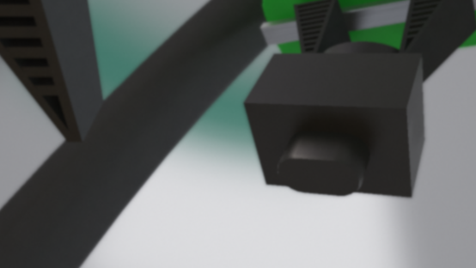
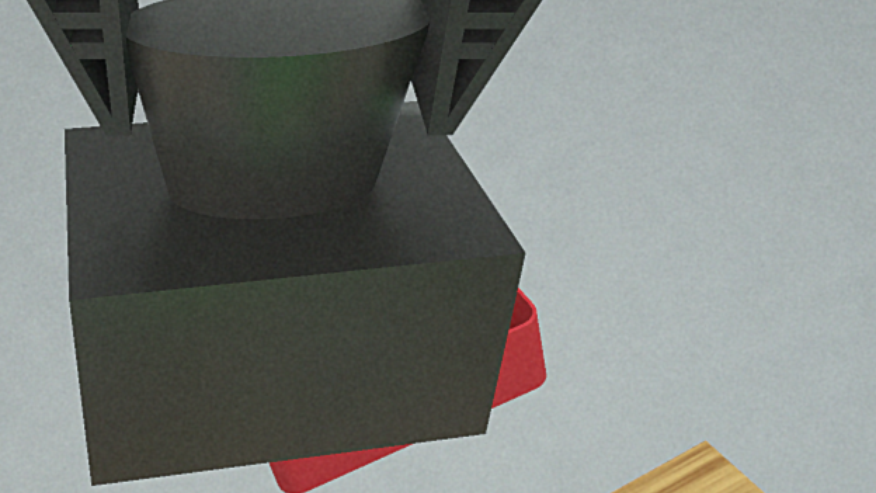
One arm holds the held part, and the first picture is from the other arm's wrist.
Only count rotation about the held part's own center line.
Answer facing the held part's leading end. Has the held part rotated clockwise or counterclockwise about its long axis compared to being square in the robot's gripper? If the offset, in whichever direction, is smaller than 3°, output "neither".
Clockwise

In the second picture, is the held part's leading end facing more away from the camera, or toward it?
Away

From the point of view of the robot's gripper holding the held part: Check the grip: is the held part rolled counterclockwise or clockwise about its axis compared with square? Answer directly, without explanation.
Counterclockwise

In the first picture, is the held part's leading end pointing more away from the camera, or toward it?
Toward
